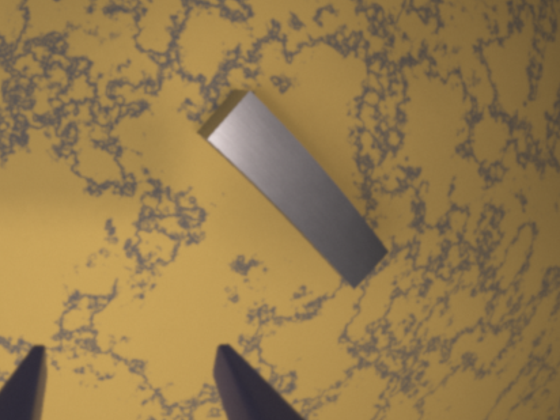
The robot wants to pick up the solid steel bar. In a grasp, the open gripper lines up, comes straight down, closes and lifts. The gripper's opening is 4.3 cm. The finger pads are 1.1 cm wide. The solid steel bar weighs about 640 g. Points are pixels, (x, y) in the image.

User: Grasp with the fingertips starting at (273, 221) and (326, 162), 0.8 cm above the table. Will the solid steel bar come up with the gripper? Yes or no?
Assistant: Yes
